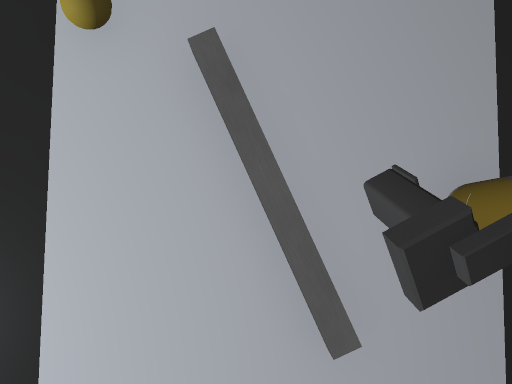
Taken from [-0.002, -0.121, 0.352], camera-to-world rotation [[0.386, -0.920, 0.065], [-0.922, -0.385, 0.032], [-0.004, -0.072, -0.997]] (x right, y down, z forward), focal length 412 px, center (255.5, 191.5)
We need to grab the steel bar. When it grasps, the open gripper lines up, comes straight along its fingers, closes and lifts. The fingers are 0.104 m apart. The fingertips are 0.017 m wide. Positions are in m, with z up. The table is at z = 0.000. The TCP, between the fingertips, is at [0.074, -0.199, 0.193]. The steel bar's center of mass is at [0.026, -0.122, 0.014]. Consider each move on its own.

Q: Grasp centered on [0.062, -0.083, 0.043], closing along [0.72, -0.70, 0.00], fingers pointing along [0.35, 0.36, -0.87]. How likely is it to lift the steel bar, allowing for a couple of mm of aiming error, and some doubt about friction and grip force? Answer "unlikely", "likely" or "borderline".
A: unlikely

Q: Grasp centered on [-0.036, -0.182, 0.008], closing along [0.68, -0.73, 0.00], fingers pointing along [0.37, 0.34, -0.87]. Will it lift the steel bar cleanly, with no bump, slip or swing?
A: No.
